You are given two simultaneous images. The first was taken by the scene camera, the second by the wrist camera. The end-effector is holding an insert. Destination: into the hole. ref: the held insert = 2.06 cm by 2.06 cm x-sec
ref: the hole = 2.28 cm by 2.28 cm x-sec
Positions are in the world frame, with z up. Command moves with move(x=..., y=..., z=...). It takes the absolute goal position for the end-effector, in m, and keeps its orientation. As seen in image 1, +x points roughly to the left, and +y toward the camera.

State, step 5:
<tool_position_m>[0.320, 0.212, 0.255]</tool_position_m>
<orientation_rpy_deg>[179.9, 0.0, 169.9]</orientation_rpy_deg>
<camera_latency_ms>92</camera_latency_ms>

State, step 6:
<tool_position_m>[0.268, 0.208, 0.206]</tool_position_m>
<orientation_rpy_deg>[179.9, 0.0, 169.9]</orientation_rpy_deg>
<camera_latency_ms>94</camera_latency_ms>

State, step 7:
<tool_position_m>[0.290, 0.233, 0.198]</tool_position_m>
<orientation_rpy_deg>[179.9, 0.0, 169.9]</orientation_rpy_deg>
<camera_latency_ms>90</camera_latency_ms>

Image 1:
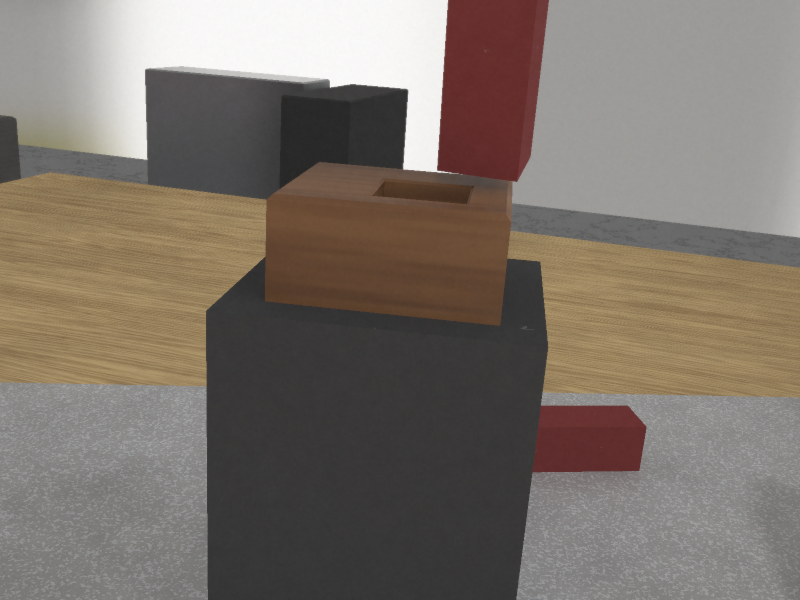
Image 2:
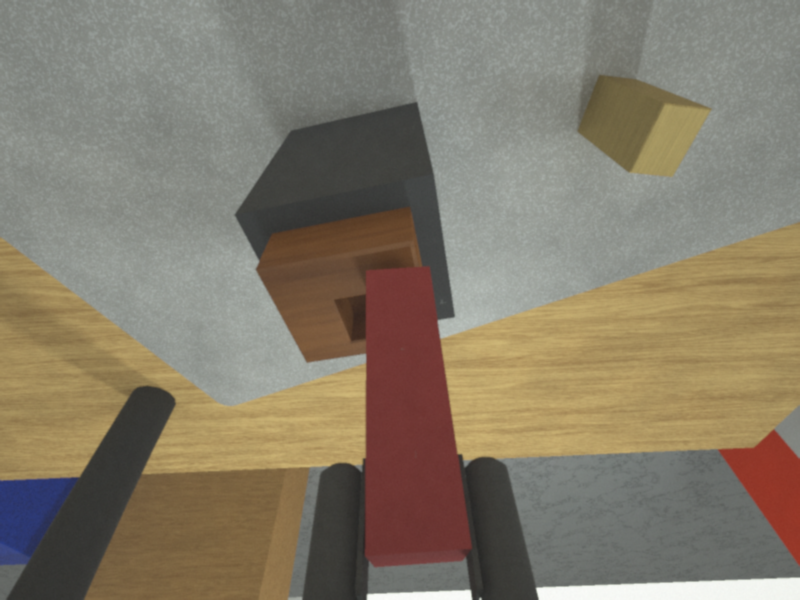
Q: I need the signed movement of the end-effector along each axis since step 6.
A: [0.022, 0.025, -0.008]
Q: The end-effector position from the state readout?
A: [0.290, 0.233, 0.198]
